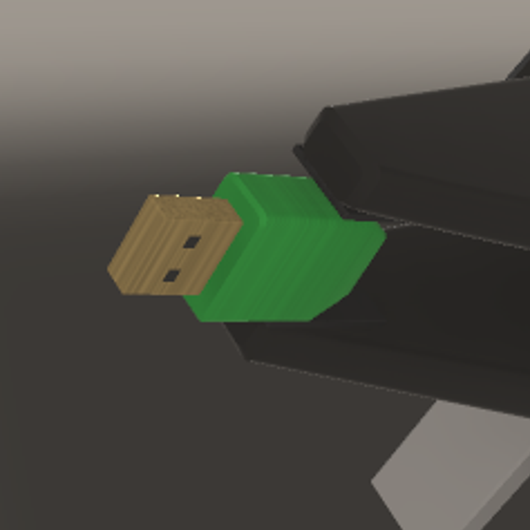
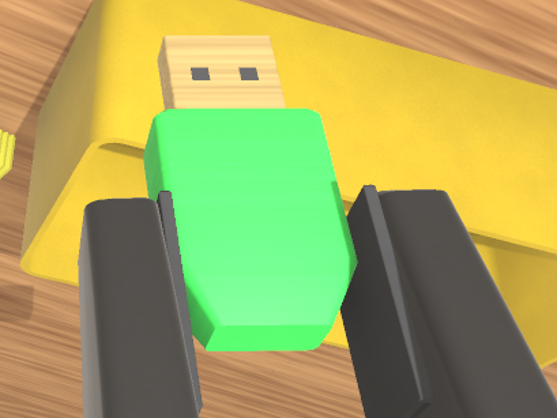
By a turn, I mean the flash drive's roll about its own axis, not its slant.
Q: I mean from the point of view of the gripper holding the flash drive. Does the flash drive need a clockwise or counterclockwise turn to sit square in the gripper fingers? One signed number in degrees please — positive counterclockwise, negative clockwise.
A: 2
